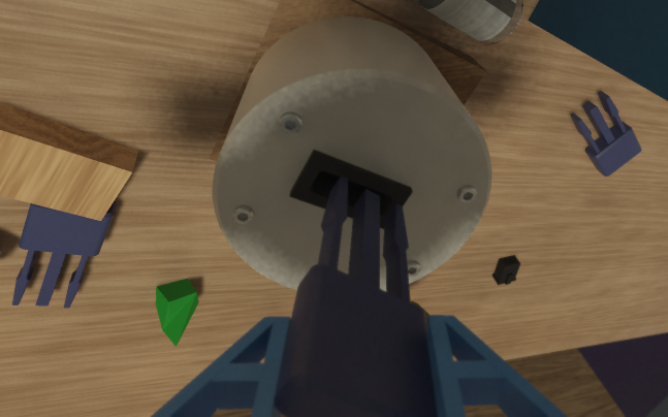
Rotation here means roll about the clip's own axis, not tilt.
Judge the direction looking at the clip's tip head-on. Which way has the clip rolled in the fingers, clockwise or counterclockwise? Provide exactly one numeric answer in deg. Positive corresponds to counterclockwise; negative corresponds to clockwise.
30
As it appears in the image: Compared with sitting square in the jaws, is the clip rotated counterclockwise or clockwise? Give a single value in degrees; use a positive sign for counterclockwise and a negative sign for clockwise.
-30
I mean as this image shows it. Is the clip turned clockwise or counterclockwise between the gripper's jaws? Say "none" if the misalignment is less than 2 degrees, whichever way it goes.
Clockwise
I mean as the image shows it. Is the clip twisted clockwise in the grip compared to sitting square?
Yes
